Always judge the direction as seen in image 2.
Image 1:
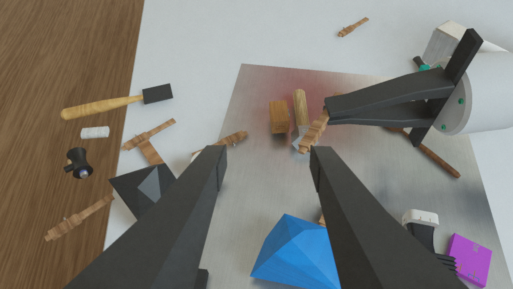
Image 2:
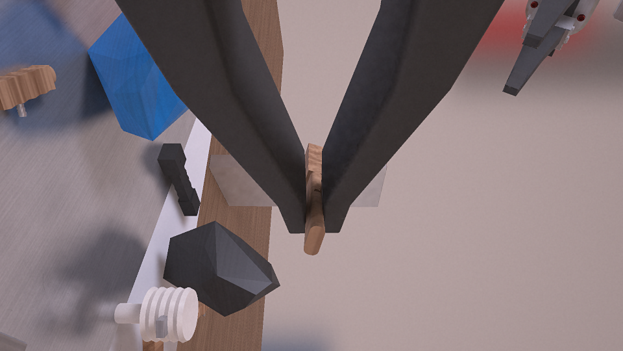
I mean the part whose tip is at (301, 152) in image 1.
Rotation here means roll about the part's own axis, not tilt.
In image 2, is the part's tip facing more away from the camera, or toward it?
away
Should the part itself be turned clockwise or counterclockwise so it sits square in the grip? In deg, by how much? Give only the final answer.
counterclockwise, 18 degrees
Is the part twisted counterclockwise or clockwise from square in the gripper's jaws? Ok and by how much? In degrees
clockwise, 18 degrees
